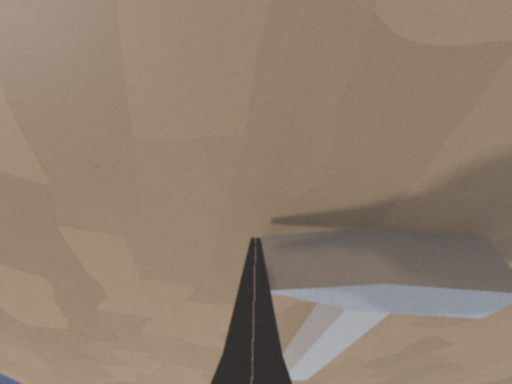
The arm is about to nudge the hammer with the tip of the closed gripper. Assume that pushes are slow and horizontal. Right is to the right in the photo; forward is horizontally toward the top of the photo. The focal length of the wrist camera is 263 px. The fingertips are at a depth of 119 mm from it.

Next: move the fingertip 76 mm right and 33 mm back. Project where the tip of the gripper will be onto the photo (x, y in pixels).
[398, 277]

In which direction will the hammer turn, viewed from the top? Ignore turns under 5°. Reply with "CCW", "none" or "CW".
CCW

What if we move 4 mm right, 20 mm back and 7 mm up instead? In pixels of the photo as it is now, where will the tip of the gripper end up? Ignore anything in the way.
[262, 275]
